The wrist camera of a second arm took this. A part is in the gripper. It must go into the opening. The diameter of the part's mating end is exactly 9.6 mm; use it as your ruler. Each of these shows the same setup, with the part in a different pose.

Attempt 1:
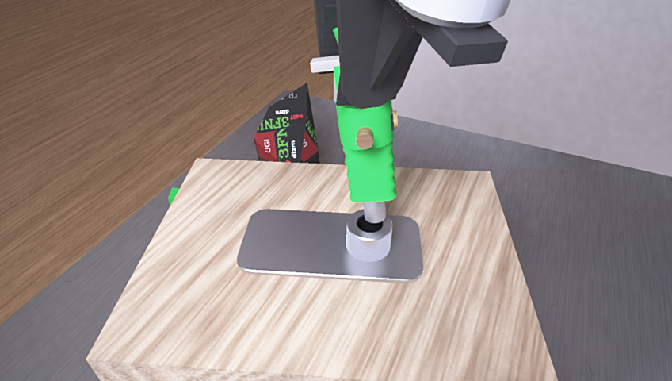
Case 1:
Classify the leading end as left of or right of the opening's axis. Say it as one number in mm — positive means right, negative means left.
2.3

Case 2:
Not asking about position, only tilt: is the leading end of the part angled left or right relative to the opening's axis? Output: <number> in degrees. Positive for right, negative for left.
8
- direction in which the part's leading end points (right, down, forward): [0.13, 0.85, 0.51]

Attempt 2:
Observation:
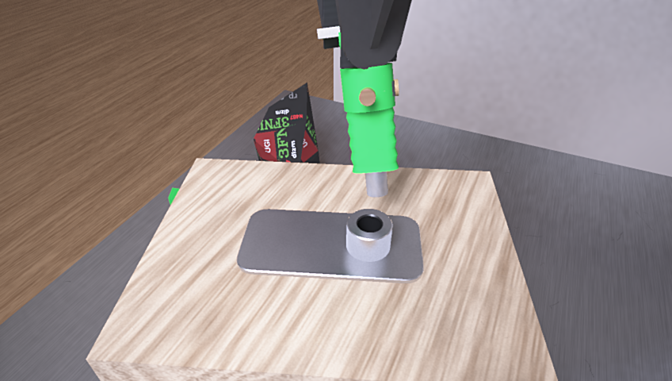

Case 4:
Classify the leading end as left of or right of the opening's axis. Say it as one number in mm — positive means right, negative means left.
2.6

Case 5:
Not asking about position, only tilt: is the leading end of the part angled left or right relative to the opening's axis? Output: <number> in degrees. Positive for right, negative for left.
9
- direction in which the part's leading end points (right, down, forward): [0.12, 0.94, 0.32]

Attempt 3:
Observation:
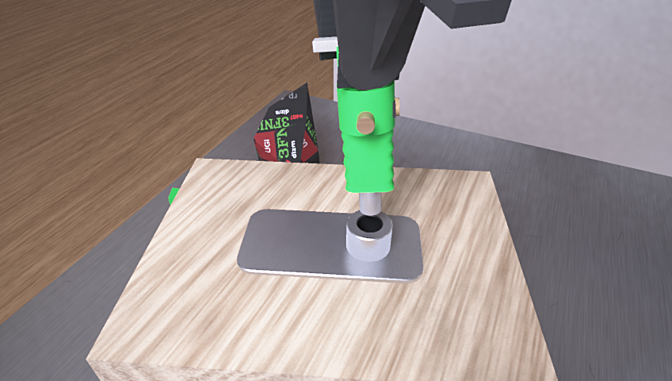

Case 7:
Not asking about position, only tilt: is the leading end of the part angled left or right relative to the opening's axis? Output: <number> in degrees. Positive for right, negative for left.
6
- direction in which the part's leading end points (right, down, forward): [0.08, 0.87, 0.49]

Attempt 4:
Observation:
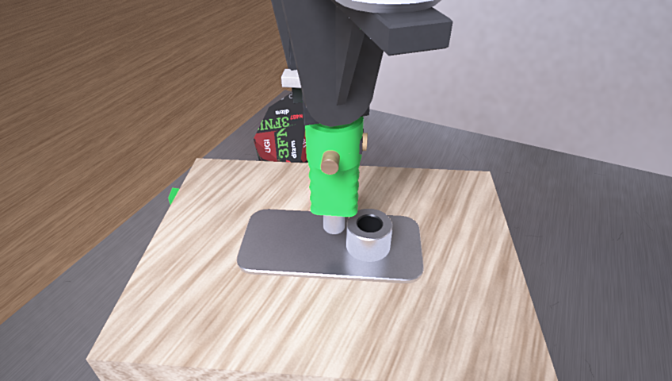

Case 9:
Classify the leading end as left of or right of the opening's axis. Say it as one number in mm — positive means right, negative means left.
-15.9

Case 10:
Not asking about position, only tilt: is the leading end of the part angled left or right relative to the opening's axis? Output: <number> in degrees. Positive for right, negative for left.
0
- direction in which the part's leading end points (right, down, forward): [0.00, 0.77, 0.64]

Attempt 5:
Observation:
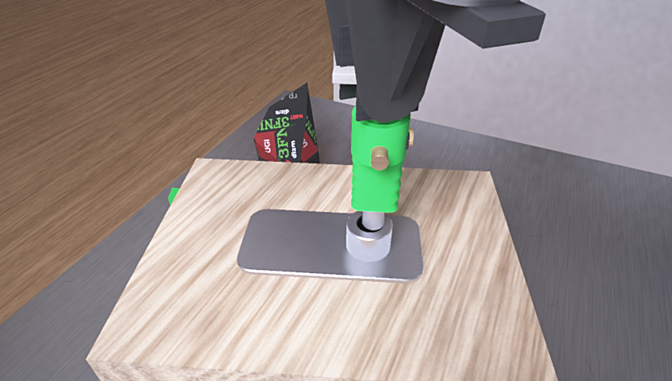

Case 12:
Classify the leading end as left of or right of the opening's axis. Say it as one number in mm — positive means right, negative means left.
1.5

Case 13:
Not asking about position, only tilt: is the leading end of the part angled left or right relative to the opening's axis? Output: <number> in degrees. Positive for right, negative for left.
0
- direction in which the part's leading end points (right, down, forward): [0.00, 0.77, 0.64]

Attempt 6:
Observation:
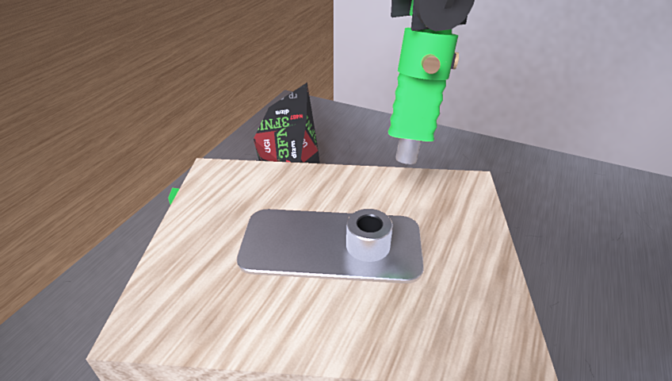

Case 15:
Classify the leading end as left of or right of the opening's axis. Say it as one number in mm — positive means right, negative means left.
13.4

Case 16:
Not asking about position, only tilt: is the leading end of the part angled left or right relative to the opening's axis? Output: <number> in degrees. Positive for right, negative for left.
-4
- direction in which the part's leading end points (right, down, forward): [-0.12, 0.90, 0.42]

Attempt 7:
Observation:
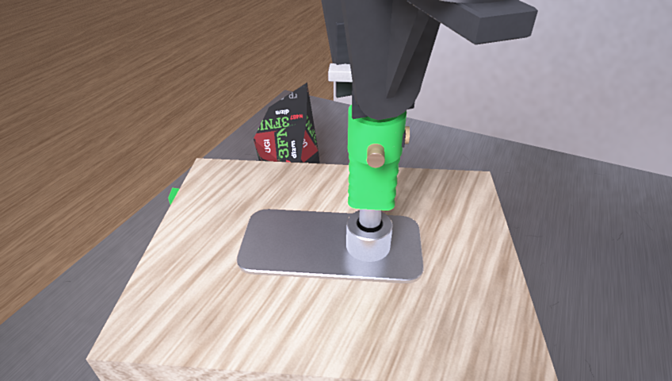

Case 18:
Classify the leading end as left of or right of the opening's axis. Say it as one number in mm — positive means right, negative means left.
0.0

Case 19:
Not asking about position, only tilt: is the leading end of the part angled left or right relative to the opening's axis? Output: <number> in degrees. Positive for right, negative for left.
0
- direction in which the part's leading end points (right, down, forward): [0.00, 0.77, 0.64]
